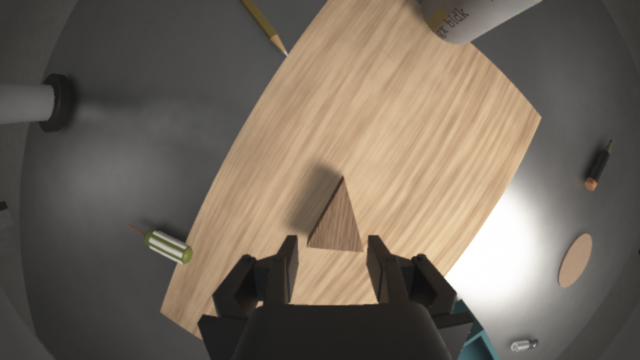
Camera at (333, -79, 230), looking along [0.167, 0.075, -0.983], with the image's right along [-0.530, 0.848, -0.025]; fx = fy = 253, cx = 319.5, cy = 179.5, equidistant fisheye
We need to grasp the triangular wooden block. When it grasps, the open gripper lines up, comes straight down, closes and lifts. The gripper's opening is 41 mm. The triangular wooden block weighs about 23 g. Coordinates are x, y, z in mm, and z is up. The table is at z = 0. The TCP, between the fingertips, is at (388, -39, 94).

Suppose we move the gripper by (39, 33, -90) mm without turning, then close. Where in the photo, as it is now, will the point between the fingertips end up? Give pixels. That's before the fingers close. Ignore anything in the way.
(337, 255)

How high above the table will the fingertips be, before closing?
4 mm

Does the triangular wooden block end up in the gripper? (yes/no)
no

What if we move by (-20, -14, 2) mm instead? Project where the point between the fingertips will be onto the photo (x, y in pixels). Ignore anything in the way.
(331, 212)

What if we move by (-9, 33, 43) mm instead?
(403, 307)

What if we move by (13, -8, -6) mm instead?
(309, 256)

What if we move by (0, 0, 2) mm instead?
(332, 252)
